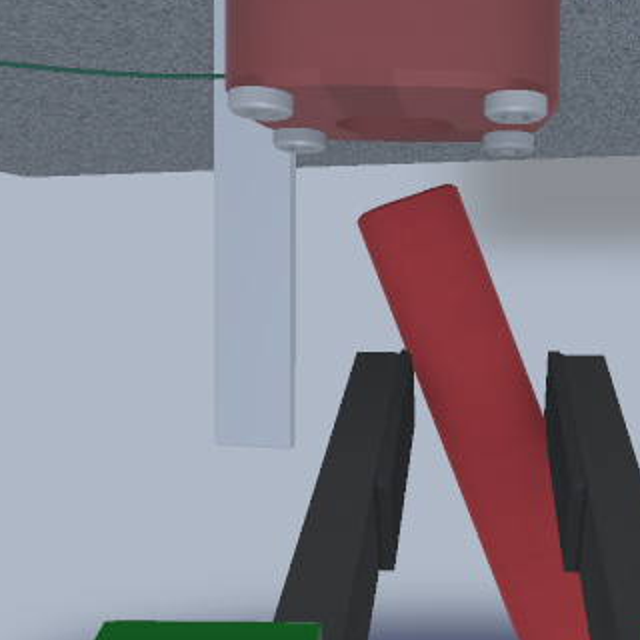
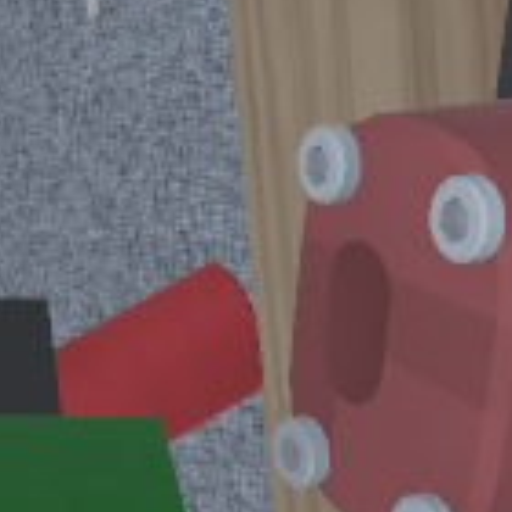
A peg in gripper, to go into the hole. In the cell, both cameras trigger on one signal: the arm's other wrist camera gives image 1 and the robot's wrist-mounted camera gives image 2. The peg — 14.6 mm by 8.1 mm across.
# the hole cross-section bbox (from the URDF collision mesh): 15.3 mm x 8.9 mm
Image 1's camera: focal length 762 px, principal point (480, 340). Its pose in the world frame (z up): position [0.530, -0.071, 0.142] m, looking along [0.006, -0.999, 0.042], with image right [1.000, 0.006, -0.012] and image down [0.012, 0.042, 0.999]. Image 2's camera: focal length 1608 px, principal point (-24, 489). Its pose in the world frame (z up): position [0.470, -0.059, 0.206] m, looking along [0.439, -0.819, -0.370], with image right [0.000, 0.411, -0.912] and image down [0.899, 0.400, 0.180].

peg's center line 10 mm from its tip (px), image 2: (145, 378)
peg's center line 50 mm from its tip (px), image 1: (535, 539)
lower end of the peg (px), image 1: (405, 201)
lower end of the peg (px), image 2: (237, 325)
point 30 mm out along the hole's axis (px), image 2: (57, 375)
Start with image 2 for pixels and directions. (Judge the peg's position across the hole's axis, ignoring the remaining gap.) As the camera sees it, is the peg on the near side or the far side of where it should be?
the far side
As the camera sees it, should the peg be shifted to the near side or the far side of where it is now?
the near side
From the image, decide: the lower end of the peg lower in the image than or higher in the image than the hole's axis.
higher
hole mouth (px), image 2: (355, 323)
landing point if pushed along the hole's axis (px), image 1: (406, 136)
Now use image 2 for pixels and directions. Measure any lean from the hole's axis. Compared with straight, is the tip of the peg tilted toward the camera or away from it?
The tip is tilted 10° toward the camera.
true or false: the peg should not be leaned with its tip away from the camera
false
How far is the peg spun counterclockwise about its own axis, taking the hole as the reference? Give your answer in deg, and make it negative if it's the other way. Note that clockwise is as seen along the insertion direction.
-14
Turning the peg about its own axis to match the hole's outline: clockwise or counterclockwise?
counterclockwise
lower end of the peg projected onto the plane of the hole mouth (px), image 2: (317, 312)
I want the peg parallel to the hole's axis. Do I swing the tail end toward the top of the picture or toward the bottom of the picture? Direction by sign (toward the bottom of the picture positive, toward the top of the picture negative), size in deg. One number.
-19
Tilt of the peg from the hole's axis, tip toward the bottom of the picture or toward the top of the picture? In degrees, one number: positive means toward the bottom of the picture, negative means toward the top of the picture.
-19
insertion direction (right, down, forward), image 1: [0.01, -1.00, -0.04]
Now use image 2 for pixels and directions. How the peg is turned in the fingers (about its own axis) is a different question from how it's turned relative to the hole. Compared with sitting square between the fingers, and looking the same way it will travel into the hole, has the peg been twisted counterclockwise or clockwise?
clockwise
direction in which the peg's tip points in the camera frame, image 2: [0.85, -0.49, 0.17]
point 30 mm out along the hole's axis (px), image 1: (394, 360)
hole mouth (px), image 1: (395, 125)
